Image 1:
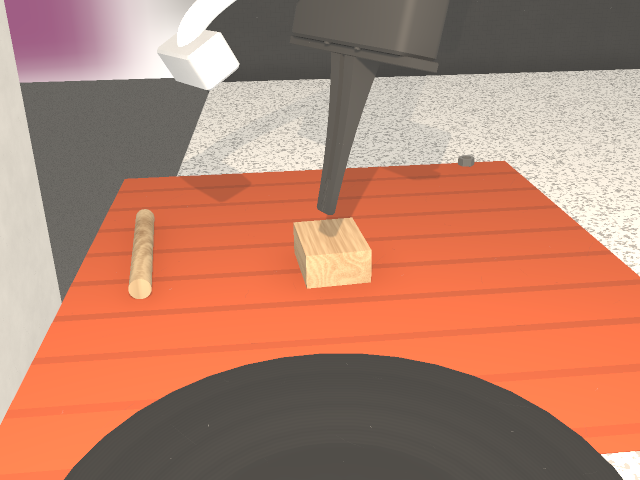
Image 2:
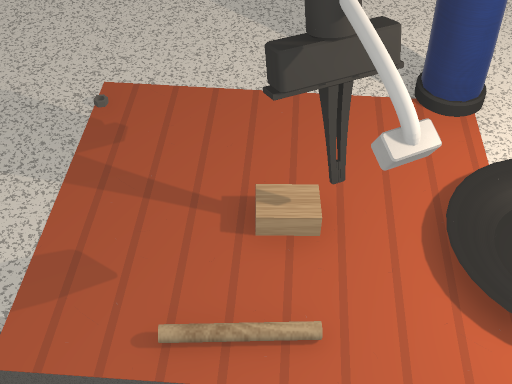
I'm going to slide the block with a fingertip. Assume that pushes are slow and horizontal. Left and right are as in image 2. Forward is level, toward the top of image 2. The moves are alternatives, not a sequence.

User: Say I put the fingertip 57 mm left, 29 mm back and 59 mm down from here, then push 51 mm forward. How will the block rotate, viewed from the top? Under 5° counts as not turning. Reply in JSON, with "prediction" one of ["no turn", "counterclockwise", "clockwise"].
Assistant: {"prediction": "clockwise"}

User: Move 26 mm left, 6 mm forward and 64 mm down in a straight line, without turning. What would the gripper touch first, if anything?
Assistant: The block

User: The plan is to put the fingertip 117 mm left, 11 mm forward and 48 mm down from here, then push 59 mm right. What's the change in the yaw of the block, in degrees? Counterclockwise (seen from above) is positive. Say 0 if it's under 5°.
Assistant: 0

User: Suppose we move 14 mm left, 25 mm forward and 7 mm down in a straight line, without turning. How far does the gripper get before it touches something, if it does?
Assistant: All the way

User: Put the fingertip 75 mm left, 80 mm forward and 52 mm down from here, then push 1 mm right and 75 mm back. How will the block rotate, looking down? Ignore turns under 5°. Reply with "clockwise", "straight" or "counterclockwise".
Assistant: counterclockwise

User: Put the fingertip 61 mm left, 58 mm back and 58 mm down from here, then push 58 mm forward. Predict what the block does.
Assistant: It slides, and turns clockwise by about 20° (seen from above).

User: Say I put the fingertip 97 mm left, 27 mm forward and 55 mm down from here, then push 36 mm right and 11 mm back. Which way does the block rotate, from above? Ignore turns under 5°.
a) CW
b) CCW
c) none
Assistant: c

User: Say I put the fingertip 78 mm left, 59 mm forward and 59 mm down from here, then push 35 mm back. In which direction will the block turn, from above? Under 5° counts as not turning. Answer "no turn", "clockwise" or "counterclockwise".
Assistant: counterclockwise

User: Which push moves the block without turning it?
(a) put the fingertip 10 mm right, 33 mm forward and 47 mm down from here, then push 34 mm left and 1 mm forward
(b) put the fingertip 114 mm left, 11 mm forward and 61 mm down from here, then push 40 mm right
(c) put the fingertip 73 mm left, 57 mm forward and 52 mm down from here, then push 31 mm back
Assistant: (b)

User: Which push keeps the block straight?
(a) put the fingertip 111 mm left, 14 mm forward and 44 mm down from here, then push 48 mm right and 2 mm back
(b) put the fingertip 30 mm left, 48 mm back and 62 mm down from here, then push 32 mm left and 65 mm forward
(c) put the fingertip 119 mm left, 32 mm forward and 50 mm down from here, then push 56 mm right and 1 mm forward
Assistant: (a)
